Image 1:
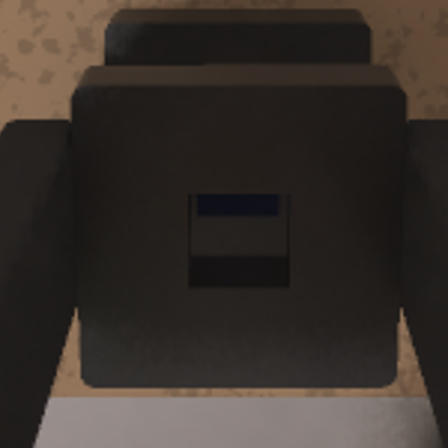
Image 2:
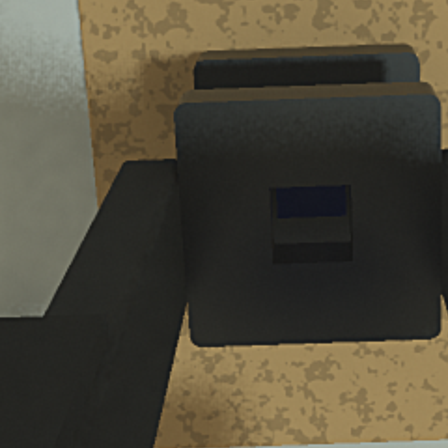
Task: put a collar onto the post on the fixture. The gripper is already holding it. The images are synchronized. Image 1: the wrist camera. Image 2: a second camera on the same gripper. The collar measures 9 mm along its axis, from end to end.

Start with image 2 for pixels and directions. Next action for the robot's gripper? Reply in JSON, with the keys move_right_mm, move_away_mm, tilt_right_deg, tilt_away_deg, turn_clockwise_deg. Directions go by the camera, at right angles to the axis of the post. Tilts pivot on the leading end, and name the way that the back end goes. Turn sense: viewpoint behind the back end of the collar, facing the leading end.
{"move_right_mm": 0.1, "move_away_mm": -0.1, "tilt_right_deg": 0, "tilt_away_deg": 0, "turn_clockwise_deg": 0}
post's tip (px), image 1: (238, 178)
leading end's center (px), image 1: (238, 211)
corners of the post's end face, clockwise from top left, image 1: (195, 138), (280, 138), (279, 217), (196, 217)
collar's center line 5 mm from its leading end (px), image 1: (238, 228)
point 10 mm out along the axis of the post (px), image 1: (238, 208)
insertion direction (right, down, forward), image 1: [0.00, -0.22, 0.98]
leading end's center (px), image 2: (311, 206)
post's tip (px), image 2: (310, 184)
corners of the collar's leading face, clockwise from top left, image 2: (179, 89), (434, 80), (435, 315), (195, 324)
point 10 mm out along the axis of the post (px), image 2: (311, 203)
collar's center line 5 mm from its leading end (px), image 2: (311, 216)
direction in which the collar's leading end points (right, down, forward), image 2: [0.00, -0.29, 0.96]
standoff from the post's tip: 11 mm
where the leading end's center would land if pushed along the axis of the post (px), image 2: (310, 184)
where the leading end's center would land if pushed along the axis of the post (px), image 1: (238, 177)
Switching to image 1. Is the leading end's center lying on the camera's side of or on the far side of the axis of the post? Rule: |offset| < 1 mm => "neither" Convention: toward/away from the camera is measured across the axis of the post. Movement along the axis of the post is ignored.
neither
